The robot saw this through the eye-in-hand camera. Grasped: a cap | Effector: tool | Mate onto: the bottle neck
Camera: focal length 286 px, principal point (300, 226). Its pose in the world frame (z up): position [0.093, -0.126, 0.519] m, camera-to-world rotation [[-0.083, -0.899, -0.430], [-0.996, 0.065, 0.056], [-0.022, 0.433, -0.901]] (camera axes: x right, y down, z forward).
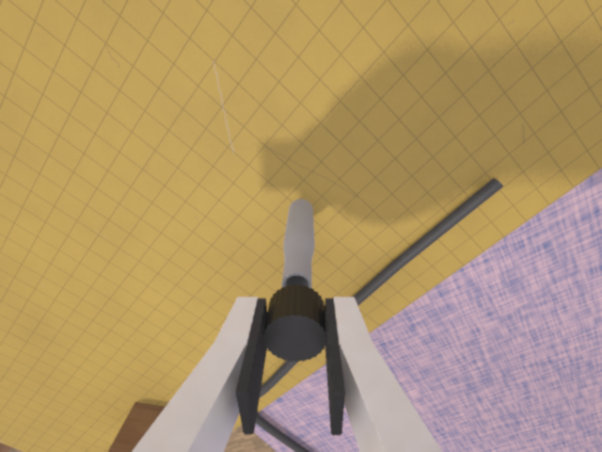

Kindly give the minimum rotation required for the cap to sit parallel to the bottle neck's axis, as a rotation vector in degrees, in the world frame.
[0, 0, 0]

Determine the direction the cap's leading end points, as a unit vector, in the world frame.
[0.00, 0.00, -1.00]

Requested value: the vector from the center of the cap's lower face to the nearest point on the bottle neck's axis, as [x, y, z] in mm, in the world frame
[-0.4, 0.4, 0.0]

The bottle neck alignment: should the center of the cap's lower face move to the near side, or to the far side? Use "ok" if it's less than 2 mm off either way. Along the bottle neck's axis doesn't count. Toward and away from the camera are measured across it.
ok

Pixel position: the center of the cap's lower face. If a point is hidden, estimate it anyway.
(296, 306)

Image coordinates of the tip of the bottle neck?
(296, 285)

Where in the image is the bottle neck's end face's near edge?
(297, 273)

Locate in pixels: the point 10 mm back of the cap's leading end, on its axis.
(295, 331)

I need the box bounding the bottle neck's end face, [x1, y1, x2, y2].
[281, 273, 311, 297]

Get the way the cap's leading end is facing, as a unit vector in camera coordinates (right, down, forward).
[0.02, -0.43, 0.90]

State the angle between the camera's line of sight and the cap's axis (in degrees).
42 degrees

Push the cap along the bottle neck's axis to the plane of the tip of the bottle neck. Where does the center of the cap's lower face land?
(297, 284)

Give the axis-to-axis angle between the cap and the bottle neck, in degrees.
0 degrees
